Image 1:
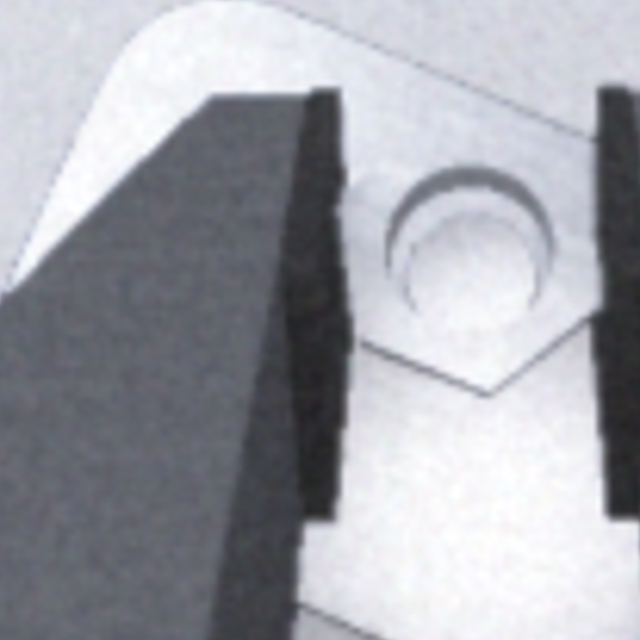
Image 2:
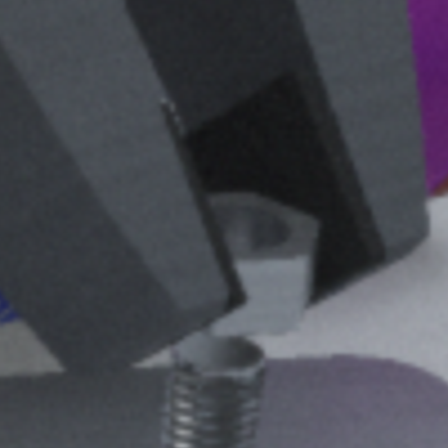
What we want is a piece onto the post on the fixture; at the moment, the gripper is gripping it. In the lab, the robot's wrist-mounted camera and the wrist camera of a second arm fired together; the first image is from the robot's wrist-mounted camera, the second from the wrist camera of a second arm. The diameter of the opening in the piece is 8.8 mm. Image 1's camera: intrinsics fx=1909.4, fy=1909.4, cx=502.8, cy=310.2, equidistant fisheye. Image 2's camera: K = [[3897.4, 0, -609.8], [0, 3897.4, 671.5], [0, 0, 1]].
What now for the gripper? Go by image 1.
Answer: It's lined up and straight, so guide it straight on.
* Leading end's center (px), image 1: [470, 267]
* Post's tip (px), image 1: [471, 278]
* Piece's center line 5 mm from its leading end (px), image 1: [470, 253]
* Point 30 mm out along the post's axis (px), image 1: [465, 183]
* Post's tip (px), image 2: [219, 351]
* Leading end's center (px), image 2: [225, 302]
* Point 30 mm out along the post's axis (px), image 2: [264, 10]
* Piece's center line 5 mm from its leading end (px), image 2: [233, 247]
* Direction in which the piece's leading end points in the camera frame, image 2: [-0.01, 0.85, 0.52]
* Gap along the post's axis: 4.5 mm
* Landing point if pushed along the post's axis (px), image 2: [219, 351]
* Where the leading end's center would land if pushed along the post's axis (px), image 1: [471, 278]
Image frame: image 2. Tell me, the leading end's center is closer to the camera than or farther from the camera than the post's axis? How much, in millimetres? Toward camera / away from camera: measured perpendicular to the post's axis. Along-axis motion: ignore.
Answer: 0.0 mm
